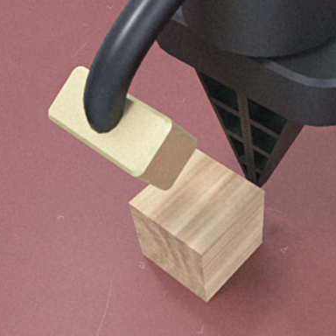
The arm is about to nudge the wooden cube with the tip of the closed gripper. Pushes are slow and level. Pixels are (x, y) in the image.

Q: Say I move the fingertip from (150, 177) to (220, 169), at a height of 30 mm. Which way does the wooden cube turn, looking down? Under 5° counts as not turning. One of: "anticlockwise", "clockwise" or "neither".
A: clockwise
